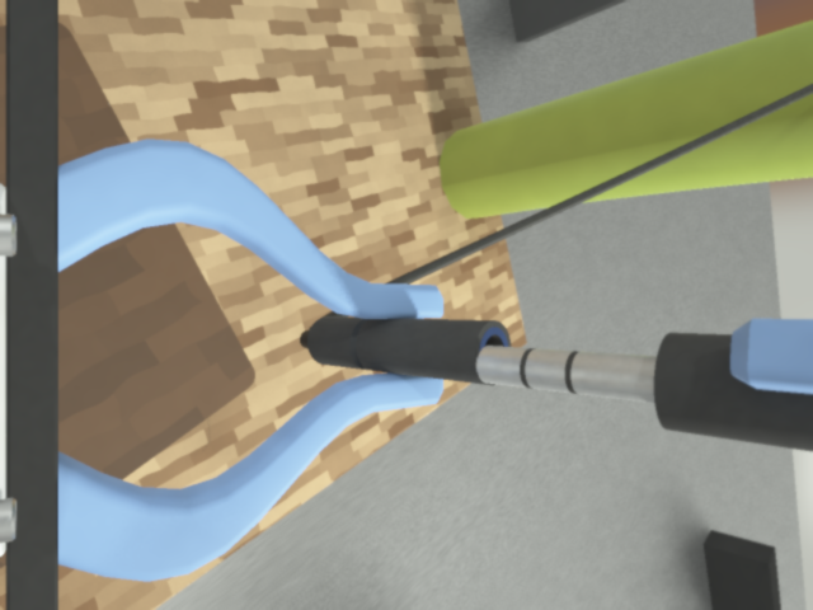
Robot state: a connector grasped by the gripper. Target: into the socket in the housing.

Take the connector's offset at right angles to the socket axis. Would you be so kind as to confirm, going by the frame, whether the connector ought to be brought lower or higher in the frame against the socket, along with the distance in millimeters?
Higher, 2 mm

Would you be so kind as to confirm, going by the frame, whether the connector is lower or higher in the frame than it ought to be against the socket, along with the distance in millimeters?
Lower, 2 mm

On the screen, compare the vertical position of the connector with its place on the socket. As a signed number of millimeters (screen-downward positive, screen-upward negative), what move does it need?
-2 mm

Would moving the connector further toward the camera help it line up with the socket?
No
